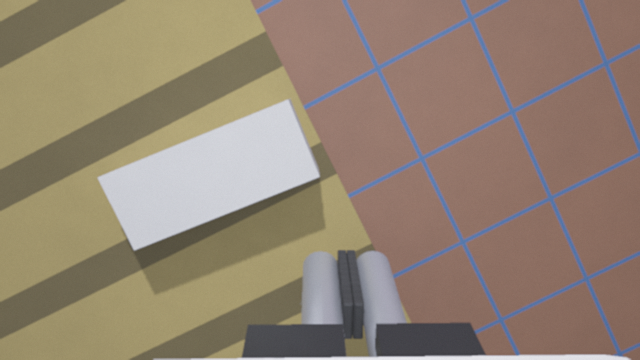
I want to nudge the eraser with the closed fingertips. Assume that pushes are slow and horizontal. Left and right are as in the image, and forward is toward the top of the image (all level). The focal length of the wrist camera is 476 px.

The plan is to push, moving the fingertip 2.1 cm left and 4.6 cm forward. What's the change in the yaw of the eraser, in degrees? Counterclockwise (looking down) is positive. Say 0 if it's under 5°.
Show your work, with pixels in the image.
The push goes from (345, 264) to (273, 110).
In the image, it goes mostly up.
The center of mass is at (213, 173).
The push's line passes right of the center of mass.
Pushing up, right of the center of mass, turns it counterclockwise.
Answer: 45
